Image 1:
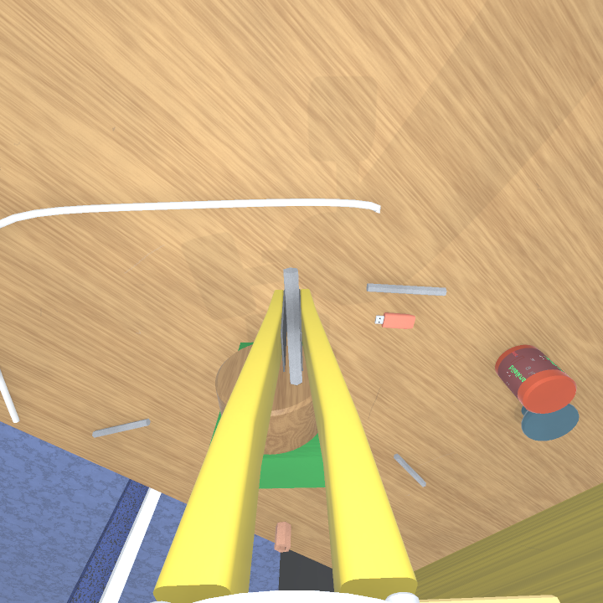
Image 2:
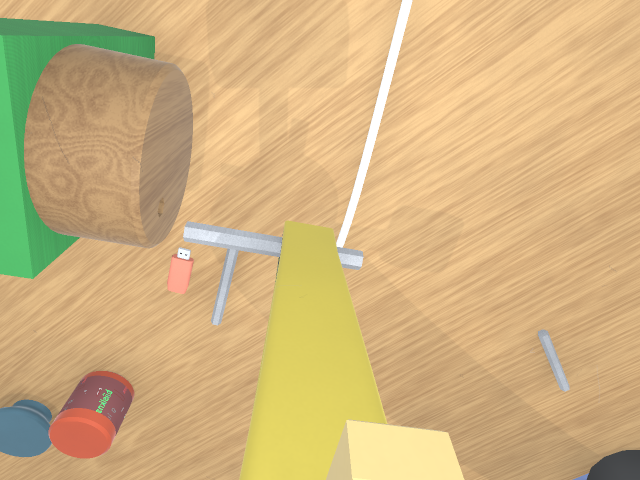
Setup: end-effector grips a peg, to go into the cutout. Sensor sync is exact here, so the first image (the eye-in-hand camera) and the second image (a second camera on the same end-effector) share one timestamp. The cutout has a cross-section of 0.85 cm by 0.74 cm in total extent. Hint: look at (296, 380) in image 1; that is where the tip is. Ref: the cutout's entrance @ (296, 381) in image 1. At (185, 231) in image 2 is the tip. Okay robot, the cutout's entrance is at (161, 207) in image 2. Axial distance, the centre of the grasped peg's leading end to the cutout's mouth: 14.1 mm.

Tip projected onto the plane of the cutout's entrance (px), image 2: (147, 224)
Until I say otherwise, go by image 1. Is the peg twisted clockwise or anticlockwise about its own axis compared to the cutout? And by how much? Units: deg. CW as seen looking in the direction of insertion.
8 degrees anticlockwise
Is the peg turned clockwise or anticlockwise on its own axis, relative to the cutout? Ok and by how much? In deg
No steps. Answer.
8 degrees anticlockwise
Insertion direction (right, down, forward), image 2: [-0.98, -0.17, -0.11]
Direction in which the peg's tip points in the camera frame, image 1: [0.03, 0.89, 0.46]
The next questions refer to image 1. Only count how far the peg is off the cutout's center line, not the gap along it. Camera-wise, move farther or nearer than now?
Farther
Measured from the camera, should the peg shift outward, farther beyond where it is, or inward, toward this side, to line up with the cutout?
Outward
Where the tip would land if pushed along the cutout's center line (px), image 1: (296, 398)
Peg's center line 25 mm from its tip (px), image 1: (294, 344)
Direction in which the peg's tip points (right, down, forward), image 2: [-0.98, -0.17, -0.11]
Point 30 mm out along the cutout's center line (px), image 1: (294, 342)
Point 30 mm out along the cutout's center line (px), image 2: (235, 220)
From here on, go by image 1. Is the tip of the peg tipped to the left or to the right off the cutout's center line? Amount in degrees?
0 degrees
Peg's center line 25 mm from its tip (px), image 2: (252, 242)
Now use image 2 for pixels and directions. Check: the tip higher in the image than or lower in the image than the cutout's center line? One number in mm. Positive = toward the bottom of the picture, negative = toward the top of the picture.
7.5
